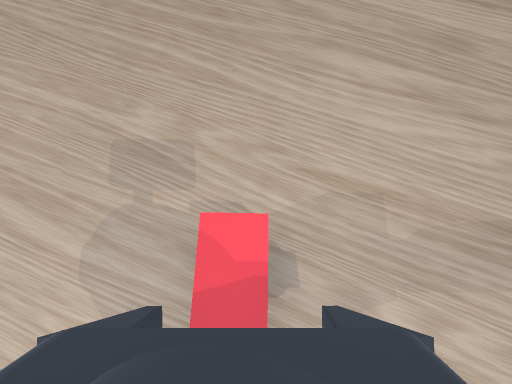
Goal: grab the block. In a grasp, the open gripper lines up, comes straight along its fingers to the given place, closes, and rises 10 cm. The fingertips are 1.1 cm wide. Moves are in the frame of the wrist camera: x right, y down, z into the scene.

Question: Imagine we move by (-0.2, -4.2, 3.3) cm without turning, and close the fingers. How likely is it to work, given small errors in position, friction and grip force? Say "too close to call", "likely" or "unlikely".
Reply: likely

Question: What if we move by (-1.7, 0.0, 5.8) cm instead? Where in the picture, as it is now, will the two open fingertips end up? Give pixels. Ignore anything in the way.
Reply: (163, 282) and (279, 281)

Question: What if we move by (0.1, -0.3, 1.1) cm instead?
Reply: (170, 302) and (318, 302)

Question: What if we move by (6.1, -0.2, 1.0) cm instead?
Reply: (278, 305) and (428, 305)

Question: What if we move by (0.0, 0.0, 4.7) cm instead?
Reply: (184, 287) and (306, 287)

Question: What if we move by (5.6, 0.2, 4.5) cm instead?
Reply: (268, 291) and (391, 291)

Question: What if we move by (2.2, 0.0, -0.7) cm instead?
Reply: (201, 322) and (369, 322)

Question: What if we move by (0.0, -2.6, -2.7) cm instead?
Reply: (142, 282) and (335, 282)

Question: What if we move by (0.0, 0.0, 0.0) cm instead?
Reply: (163, 316) and (322, 316)
